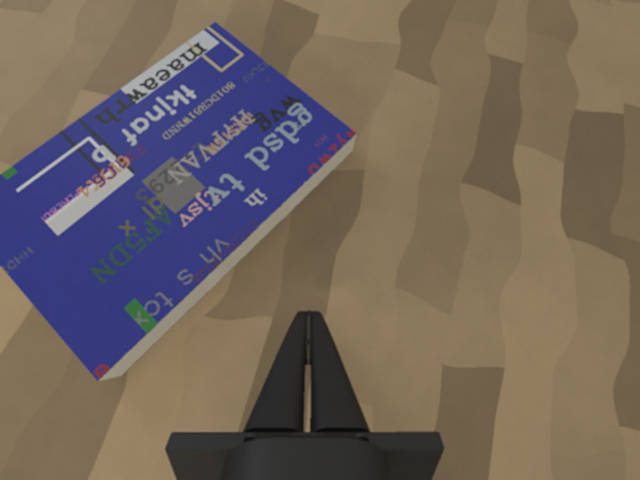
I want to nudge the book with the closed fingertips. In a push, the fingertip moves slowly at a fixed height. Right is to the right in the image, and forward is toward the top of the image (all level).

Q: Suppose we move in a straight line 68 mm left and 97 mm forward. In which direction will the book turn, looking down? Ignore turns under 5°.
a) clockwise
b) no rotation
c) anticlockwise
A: c

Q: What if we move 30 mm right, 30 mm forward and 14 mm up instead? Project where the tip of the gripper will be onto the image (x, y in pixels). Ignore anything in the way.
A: (365, 254)

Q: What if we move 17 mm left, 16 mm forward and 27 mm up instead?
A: (273, 276)
